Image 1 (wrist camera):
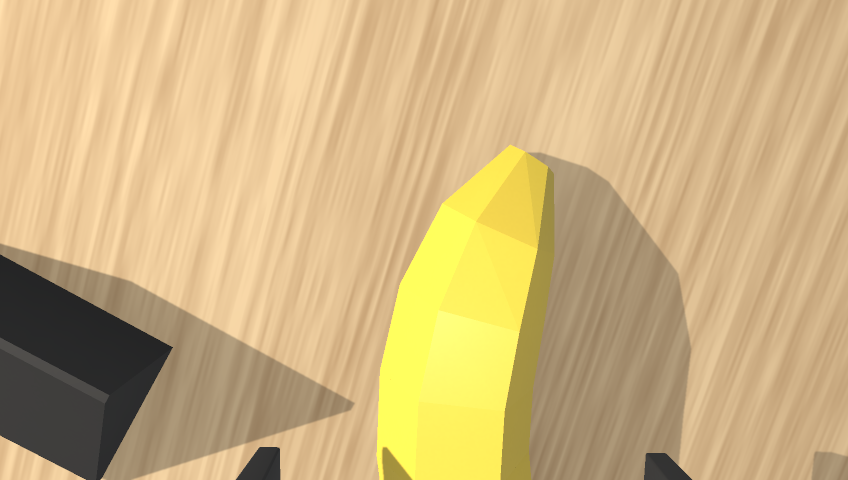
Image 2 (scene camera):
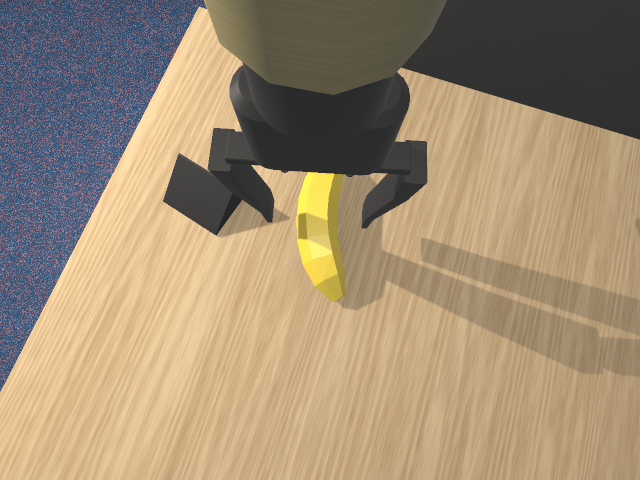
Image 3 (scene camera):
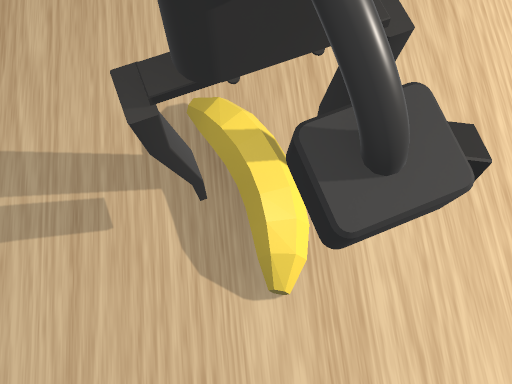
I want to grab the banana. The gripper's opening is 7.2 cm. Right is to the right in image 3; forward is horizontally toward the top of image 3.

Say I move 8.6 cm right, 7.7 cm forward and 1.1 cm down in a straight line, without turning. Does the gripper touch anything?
Yes.
